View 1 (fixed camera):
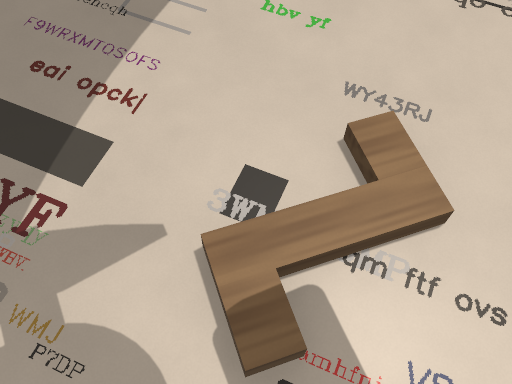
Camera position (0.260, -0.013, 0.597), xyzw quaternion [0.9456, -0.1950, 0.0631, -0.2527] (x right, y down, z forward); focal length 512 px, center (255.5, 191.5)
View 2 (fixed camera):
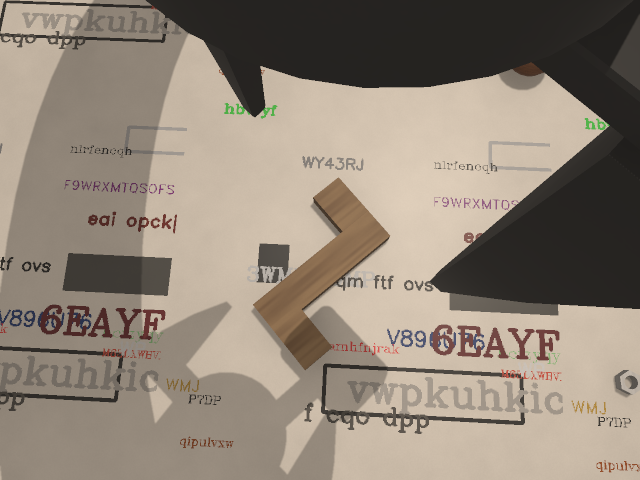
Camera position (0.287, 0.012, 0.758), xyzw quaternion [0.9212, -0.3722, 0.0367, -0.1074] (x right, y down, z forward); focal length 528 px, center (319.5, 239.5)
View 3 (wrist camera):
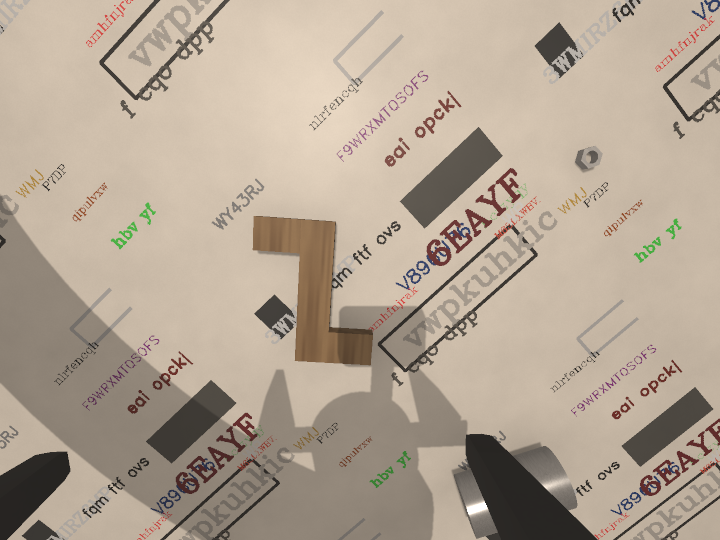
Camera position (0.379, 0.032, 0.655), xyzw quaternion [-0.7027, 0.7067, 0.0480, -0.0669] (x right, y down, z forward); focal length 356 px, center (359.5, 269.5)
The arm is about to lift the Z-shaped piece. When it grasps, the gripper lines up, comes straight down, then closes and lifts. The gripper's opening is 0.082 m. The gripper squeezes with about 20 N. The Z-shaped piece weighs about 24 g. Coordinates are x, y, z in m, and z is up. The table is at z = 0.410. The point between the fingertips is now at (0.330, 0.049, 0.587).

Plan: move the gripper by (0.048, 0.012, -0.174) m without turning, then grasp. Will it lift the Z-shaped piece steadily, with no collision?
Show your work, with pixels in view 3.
Open fingertips: (244, 215) and (367, 211)
Their height above the table: 0.003 m
Way in: clear.
The fingers overlap it by 0.008 m from their tips.
They meet a corner or a slope.
That's too steep for friction to hold.
Answer: No

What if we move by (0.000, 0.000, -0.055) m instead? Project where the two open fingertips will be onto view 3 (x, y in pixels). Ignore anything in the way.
(189, 354) and (416, 346)

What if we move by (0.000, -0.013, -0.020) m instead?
(179, 407) and (490, 395)
